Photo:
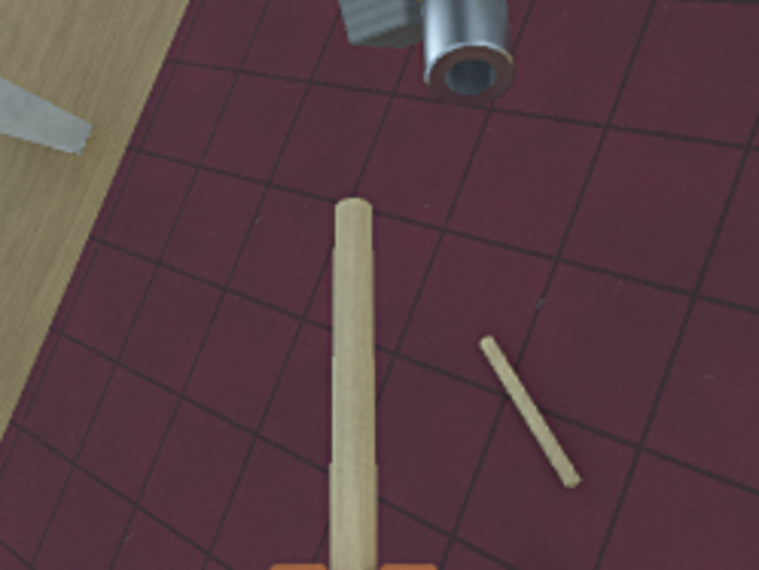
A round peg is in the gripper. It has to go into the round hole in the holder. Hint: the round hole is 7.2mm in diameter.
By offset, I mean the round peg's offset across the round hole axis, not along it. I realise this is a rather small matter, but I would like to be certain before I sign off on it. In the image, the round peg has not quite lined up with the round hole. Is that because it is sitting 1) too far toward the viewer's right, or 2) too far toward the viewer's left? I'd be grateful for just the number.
2

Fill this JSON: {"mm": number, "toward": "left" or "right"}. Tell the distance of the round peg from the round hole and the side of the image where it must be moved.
{"mm": 17.7, "toward": "right"}

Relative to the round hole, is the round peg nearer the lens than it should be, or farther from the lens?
Farther

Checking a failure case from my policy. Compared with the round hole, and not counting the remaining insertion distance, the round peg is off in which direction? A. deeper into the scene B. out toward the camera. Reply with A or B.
A
